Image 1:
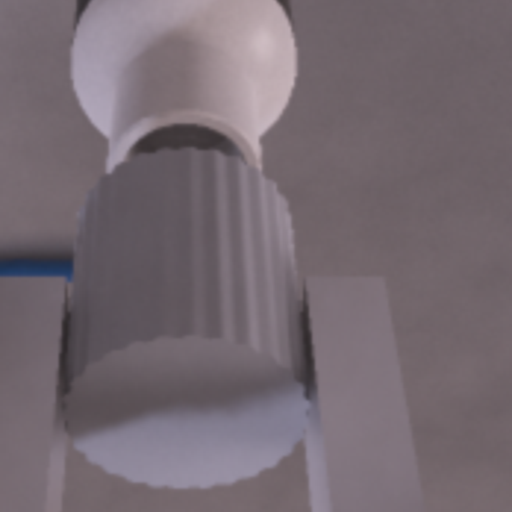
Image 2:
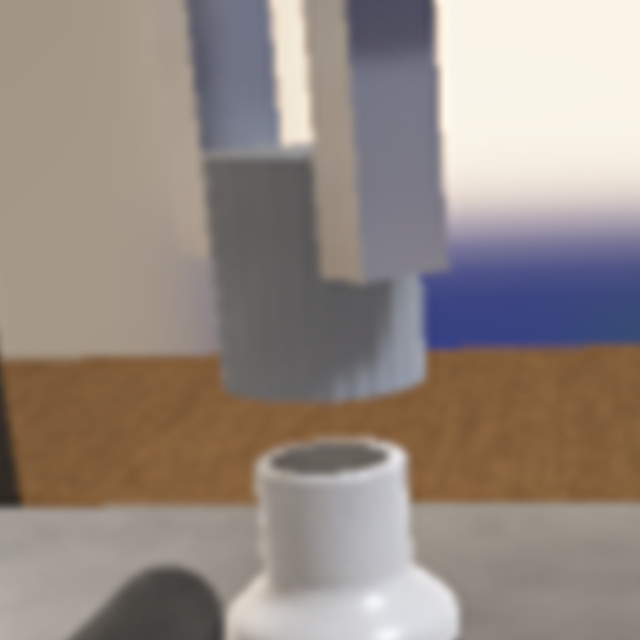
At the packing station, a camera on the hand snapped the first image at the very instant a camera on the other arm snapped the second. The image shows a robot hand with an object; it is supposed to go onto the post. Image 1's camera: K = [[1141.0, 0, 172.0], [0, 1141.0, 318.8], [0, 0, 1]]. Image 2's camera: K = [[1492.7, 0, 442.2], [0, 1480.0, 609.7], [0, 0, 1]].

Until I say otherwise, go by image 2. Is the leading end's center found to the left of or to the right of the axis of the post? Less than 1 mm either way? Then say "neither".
neither

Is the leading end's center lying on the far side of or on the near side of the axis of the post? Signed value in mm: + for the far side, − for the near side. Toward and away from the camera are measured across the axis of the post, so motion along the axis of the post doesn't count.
0

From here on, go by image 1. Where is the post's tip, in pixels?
(184, 174)

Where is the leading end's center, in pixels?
(184, 230)

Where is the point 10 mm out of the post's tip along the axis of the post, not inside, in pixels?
(184, 221)

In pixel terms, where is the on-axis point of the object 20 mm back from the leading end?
(185, 341)

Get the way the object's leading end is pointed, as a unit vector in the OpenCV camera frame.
[0.00, -0.73, 0.68]

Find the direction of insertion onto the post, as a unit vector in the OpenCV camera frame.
[0.00, -0.73, 0.68]

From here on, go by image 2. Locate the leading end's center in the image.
(324, 379)

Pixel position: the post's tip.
(330, 458)

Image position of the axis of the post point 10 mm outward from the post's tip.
(325, 391)

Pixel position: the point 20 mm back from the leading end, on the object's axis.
(314, 238)

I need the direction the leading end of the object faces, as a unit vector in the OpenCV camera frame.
[0.04, 0.93, 0.36]

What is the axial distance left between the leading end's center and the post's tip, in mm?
12

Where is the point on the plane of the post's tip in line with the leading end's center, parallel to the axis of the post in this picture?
(330, 458)

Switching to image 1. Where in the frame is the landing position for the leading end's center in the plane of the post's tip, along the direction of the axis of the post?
(183, 174)
